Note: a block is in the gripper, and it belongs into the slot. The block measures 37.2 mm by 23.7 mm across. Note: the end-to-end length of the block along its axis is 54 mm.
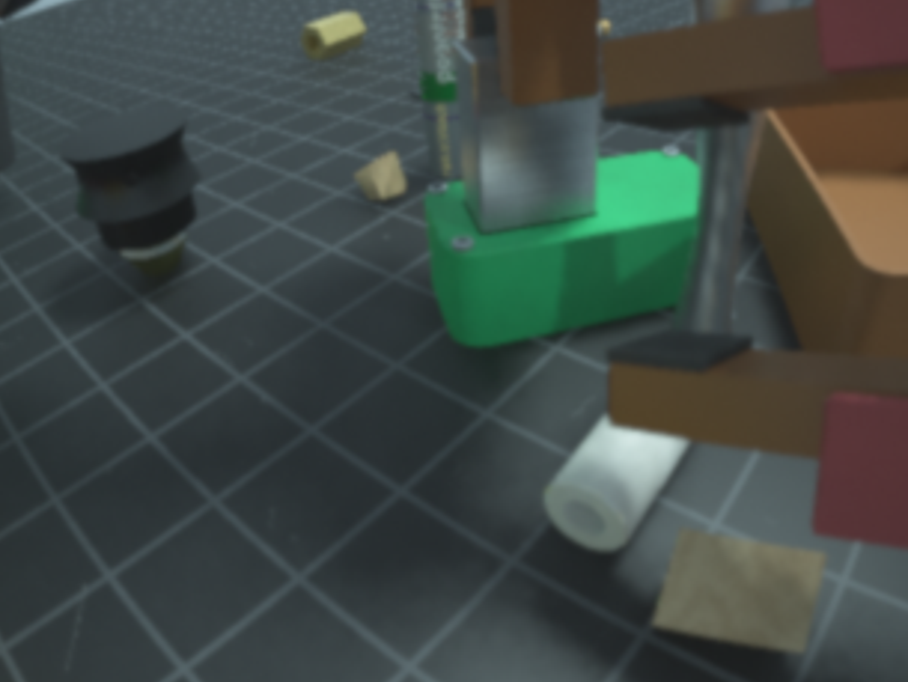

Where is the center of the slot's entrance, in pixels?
(529, 207)
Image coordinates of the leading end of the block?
(529, 206)
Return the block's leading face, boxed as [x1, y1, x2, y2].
[466, 183, 593, 232]
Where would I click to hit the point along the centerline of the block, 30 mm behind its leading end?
(526, 118)
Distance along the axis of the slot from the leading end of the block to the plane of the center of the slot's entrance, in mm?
0.1 mm
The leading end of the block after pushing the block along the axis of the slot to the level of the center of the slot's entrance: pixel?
(529, 207)
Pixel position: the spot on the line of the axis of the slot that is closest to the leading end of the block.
(529, 206)
